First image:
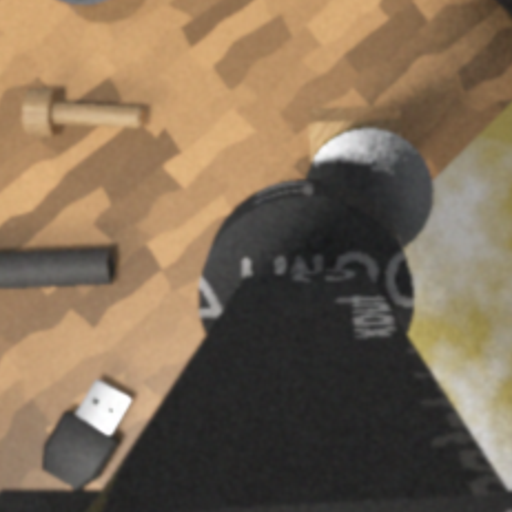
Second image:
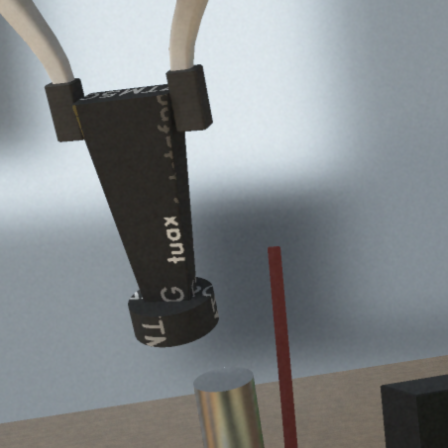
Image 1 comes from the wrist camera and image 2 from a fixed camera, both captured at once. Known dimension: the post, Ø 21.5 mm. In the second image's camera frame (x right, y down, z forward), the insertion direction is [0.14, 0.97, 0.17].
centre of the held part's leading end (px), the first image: (307,276)
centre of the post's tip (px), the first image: (368,194)
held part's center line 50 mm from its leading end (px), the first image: (305,421)
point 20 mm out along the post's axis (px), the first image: (372,201)
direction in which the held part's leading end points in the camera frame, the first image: [-0.03, -0.27, 0.96]
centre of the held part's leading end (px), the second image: (177,325)
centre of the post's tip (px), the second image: (223,379)
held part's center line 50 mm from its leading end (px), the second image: (147,188)
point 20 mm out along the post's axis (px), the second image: (214,325)
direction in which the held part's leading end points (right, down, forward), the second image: [0.16, 0.93, 0.33]
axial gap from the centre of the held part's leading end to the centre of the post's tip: 24.2 mm
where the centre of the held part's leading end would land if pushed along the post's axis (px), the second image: (188,392)
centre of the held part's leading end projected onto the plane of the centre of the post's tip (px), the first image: (311,257)
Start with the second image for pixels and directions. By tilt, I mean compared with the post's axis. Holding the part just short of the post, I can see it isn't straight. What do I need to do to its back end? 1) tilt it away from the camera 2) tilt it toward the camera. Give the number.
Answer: 1
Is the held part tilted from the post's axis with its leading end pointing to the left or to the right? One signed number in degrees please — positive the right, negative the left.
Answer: 2
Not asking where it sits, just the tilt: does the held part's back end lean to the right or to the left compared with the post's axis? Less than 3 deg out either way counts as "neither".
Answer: neither
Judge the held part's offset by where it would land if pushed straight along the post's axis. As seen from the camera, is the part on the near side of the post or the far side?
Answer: near
